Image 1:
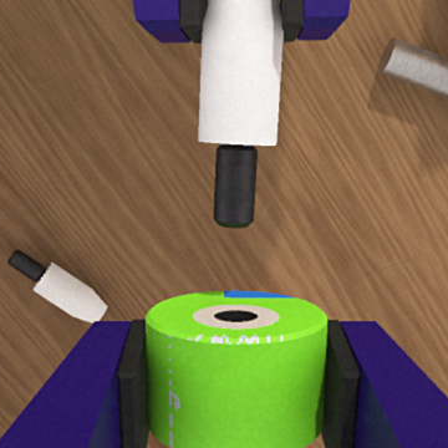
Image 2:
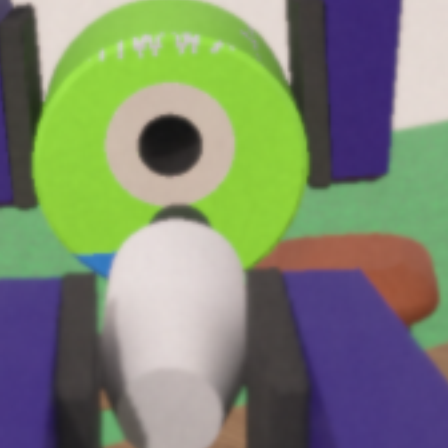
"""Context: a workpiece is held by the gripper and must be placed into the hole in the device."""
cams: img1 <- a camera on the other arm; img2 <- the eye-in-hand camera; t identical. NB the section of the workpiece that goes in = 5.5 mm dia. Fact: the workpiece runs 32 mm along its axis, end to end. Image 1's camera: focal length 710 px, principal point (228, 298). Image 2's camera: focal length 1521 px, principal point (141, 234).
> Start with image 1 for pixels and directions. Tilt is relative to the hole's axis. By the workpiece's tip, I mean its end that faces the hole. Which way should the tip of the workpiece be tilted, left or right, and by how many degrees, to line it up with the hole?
Right, 2 degrees
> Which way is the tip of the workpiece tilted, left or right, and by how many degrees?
Left, 2 degrees
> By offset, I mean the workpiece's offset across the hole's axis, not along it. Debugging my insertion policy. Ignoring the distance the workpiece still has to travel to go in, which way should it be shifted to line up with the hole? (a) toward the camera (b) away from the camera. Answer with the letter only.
a
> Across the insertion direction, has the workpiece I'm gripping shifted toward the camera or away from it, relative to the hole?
It has shifted away from the camera.
